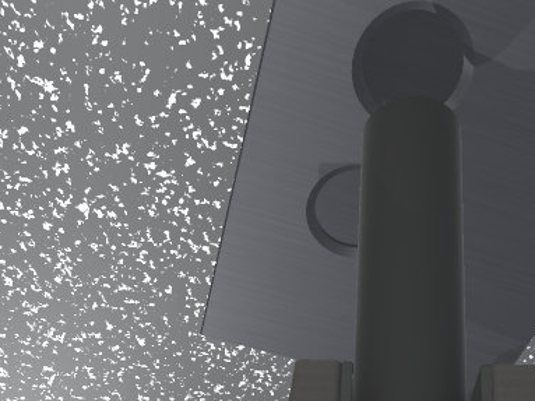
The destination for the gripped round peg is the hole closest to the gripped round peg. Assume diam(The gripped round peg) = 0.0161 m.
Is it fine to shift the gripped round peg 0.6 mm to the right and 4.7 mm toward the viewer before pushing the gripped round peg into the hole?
No. Swing the gripped round peg's back end 2° to the right and 16° toward the viewer, pivoting on its tip. Then make that move, and guide it straight in.
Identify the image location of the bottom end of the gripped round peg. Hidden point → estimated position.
(411, 128)
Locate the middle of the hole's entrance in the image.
(412, 69)
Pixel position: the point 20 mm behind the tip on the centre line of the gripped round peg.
(410, 227)
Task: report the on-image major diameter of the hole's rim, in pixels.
110
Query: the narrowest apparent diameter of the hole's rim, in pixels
99
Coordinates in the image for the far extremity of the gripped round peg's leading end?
(412, 157)
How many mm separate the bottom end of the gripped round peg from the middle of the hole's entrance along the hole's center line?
10.2 mm
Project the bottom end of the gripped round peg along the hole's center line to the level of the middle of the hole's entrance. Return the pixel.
(409, 98)
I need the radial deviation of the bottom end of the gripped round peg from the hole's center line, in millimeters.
4.7
